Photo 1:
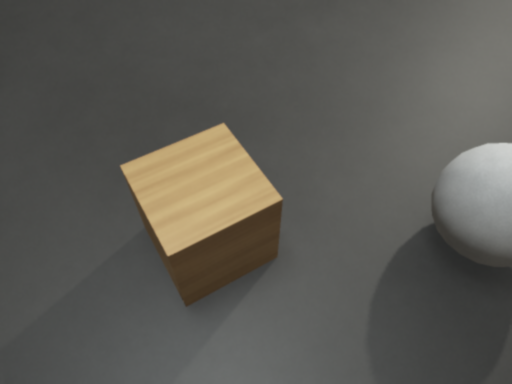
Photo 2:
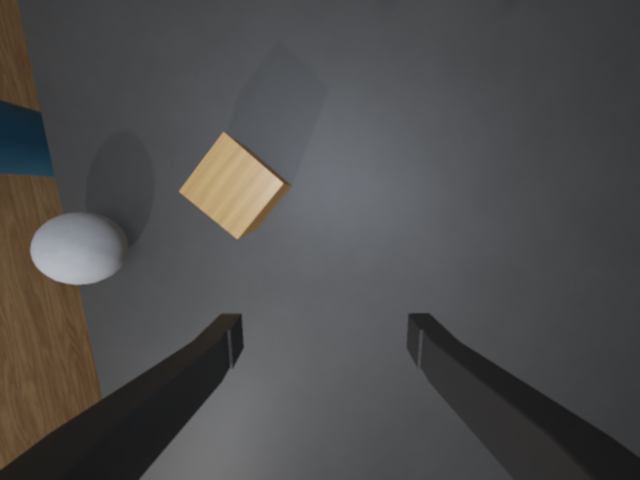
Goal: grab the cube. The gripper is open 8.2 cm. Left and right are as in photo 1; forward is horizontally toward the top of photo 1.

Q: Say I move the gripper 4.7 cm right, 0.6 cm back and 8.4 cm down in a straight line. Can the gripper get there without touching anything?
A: Yes
